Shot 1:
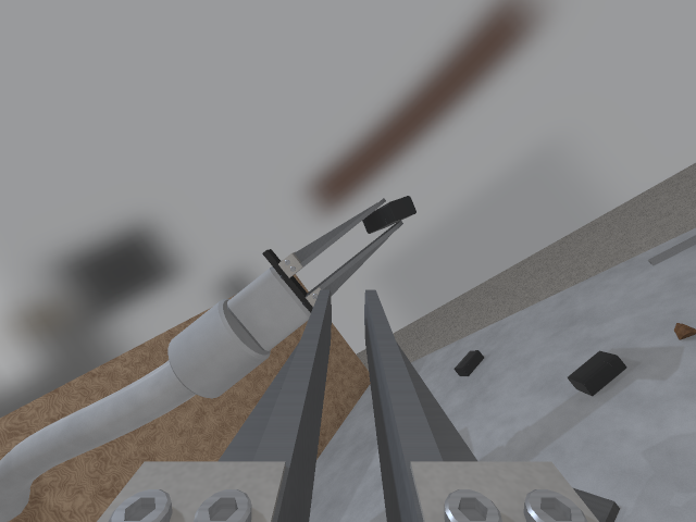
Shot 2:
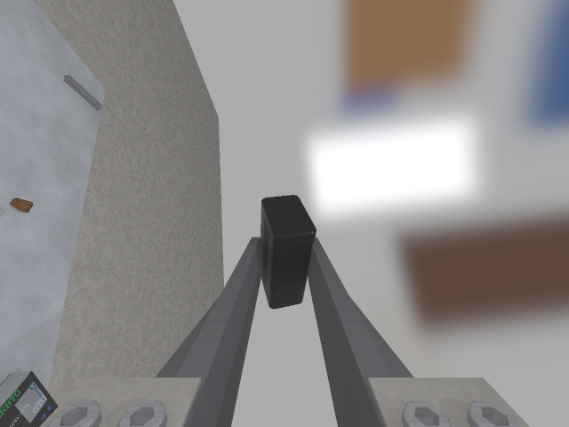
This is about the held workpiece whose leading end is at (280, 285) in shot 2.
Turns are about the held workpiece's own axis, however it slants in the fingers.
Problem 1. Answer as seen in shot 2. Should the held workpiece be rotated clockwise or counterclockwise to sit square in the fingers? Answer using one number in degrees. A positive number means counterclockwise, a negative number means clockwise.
-16
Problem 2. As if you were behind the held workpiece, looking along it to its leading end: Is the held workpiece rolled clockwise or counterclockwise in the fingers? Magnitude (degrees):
Counterclockwise, 16 degrees
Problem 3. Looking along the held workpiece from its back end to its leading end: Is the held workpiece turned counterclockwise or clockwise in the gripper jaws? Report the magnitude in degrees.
Counterclockwise, 16 degrees
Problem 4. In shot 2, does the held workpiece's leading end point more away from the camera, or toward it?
Away
